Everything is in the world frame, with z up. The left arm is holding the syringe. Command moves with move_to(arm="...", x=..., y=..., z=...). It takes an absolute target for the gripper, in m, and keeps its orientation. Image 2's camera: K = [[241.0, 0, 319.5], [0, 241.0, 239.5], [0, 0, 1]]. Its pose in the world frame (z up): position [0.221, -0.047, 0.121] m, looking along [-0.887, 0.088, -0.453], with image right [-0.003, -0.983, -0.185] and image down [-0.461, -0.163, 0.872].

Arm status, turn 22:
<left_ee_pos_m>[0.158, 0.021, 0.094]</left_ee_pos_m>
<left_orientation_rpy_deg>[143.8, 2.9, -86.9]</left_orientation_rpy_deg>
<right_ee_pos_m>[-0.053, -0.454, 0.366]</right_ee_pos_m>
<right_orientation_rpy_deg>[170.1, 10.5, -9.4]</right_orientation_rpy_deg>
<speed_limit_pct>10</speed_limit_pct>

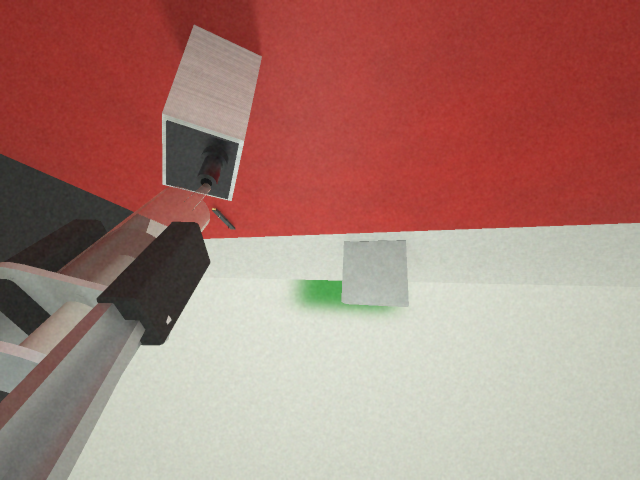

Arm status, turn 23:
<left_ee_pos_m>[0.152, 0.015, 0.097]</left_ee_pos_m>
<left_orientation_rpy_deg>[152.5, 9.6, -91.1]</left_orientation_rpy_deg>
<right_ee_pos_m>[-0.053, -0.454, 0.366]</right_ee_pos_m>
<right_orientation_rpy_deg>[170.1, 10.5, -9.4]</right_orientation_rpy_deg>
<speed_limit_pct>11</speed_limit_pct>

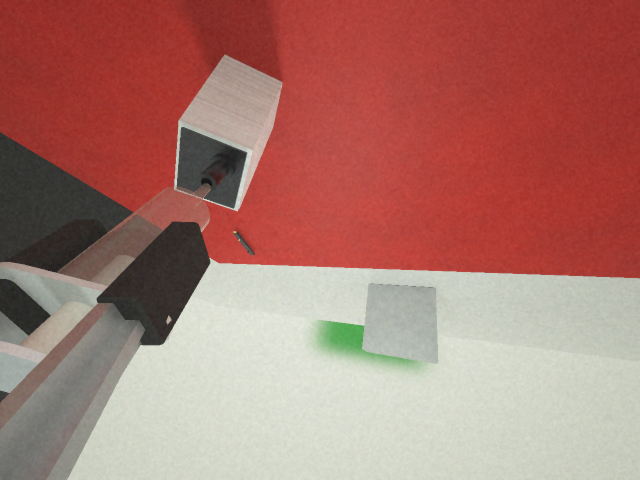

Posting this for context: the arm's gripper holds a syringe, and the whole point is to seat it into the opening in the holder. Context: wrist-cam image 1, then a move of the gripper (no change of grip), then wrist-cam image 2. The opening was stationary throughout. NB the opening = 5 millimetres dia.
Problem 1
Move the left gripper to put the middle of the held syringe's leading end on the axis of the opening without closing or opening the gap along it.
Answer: move_to(arm="left", x=0.154, y=0.015, z=0.096)
